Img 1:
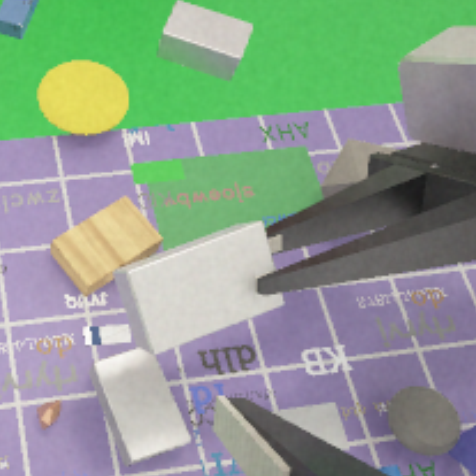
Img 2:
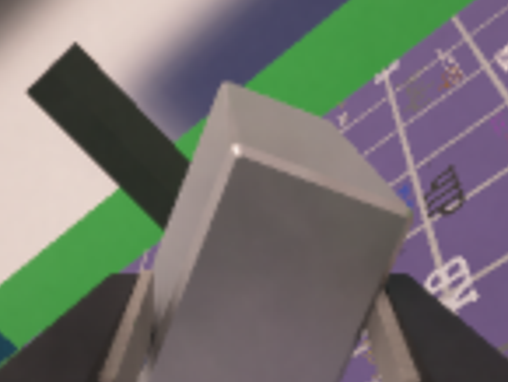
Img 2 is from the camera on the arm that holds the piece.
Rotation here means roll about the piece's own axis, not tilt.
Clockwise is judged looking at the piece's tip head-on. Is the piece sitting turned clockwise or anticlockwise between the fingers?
anticlockwise
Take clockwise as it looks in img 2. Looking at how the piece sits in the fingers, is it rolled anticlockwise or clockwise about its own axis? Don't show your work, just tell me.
clockwise
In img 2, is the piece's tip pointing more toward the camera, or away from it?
away
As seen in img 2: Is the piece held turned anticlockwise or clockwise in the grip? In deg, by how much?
clockwise, 22°
